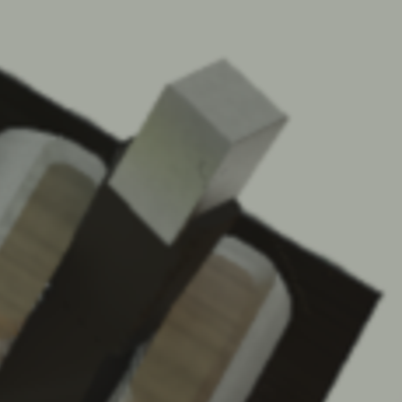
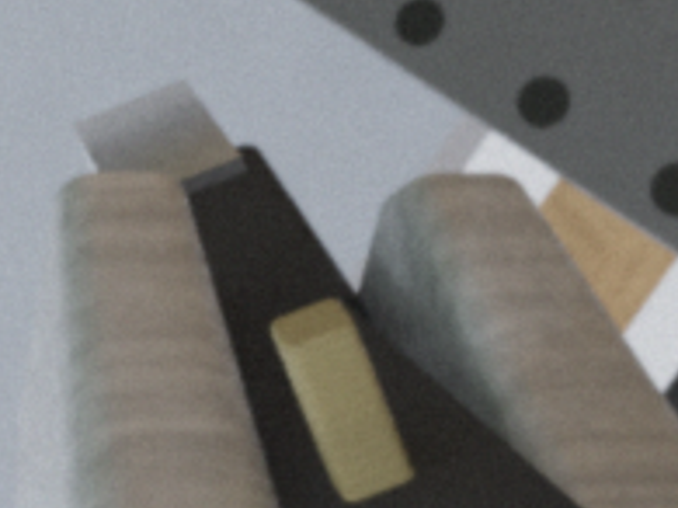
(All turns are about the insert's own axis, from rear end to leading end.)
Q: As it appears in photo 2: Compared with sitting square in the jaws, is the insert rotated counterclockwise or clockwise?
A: Counterclockwise

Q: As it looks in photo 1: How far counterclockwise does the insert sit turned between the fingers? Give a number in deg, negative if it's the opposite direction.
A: -23
